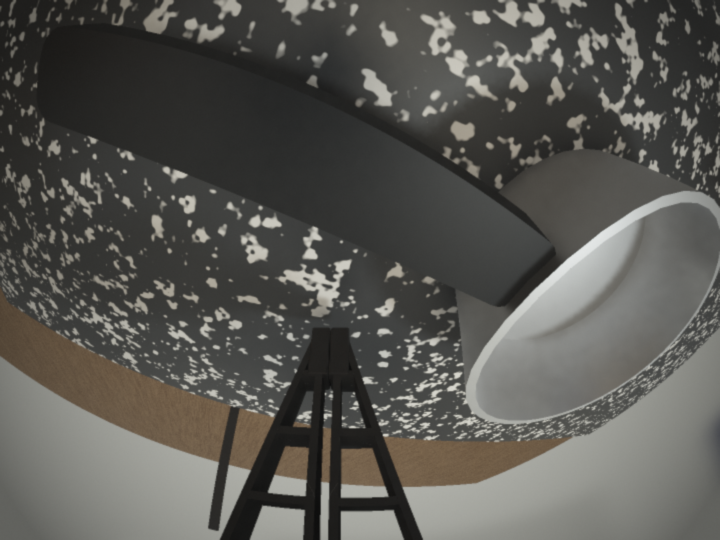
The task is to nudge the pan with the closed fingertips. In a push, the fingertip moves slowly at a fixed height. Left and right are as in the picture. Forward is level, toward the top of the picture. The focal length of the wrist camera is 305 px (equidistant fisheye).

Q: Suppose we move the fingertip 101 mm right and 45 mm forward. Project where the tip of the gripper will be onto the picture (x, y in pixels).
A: [579, 250]

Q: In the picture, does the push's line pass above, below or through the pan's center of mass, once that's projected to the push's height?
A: Above it

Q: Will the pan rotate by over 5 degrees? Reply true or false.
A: true

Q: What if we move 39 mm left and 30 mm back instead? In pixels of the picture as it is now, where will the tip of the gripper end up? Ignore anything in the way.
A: [261, 371]
